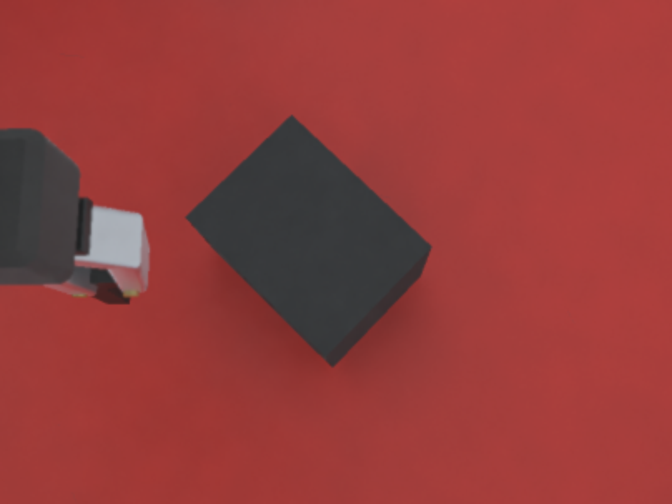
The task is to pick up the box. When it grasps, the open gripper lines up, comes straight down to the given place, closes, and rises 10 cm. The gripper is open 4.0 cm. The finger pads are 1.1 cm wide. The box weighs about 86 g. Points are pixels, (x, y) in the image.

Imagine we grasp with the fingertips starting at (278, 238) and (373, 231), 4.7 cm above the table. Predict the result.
A finger hits the box on the way in.
